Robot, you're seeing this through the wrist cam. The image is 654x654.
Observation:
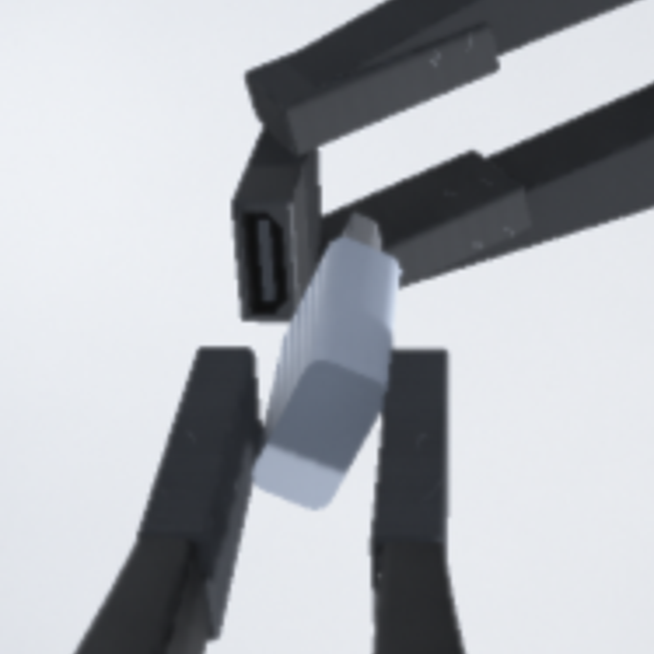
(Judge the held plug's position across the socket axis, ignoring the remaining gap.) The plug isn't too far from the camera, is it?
No, it isn't.

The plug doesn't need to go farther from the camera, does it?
Yes, it does.

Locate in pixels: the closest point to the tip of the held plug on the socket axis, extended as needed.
[256, 292]

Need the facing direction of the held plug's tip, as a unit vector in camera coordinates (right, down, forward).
[0.00, -0.43, 0.90]

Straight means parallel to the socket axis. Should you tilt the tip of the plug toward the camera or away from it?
toward

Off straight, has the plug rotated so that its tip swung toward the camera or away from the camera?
Away from the camera

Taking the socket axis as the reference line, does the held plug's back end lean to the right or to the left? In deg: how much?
right, 1.3°

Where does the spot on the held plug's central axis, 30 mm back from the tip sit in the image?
[323, 407]

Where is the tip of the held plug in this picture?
[346, 268]

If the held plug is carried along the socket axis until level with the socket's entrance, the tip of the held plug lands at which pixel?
[352, 240]

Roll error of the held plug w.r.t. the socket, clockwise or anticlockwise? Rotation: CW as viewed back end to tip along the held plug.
clockwise

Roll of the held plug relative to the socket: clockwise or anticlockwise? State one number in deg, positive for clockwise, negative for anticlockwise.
26.5

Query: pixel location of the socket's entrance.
[265, 264]

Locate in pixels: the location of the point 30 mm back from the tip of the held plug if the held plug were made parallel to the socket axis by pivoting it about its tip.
[313, 416]
